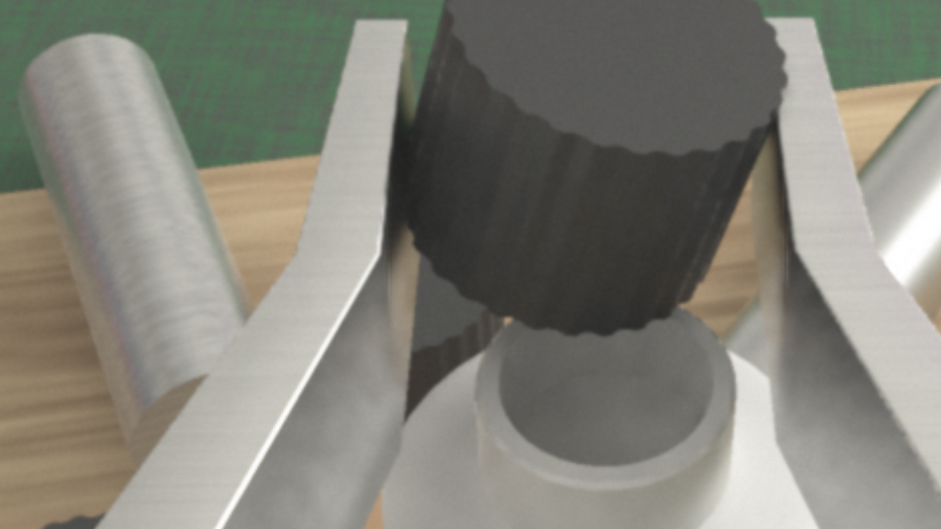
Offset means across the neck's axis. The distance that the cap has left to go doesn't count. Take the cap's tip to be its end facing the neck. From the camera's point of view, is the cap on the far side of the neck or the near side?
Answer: The far side
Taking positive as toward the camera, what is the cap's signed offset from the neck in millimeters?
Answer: -14.9 mm
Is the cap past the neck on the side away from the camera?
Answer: Yes
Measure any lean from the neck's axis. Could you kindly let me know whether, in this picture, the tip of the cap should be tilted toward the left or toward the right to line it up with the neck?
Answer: The tip should be tilted toward the right.
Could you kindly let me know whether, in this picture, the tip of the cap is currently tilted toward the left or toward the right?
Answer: The tip is tilted toward the left.
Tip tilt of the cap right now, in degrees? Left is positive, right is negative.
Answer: +14.9°
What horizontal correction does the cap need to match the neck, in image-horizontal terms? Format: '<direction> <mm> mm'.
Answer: right 4.2 mm
